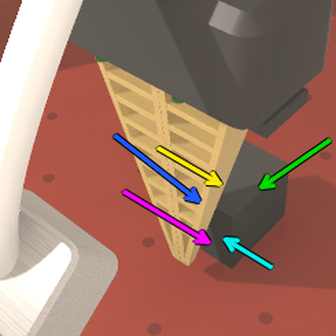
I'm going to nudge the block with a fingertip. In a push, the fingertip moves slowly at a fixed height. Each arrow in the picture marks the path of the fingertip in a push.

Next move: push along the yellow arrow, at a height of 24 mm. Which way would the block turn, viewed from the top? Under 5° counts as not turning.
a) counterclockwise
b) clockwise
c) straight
c
